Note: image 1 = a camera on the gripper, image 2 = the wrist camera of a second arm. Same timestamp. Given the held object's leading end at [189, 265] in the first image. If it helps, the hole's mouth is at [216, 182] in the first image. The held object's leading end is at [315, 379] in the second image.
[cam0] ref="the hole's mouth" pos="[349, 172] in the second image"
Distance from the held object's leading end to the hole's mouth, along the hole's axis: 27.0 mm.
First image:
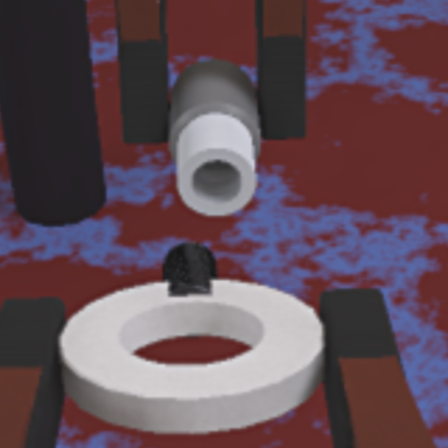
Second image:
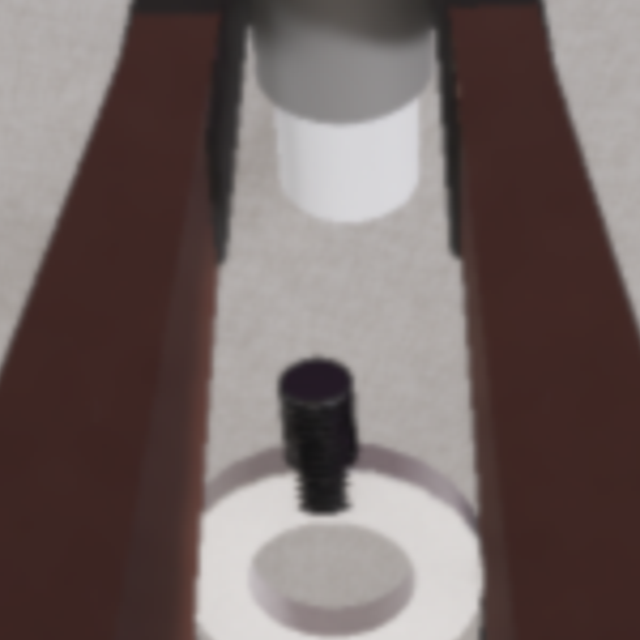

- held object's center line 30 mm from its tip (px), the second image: [333, 587]
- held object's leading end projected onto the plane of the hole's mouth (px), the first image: [188, 172]

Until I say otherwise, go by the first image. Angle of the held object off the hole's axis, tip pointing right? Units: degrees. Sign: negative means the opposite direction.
-1

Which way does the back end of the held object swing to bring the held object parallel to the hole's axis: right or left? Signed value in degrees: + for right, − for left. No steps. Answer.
-1

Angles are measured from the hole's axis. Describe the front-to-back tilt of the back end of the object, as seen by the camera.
Leaning toward the camera

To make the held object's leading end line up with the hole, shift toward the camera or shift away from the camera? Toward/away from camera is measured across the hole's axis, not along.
away

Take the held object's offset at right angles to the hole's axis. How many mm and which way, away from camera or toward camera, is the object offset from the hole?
2.1 mm toward the camera.
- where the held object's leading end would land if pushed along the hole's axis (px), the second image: [300, 189]
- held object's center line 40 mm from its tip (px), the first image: [194, 401]
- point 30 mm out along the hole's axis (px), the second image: [360, 380]
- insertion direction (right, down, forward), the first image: [-0.06, -0.52, 0.85]

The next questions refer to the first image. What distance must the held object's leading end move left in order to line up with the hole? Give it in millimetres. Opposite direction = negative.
-4.5

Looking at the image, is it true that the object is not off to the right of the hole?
Yes

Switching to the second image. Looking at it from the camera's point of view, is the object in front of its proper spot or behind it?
front

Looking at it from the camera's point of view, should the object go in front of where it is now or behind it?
behind

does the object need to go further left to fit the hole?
no

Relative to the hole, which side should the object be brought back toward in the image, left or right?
Right
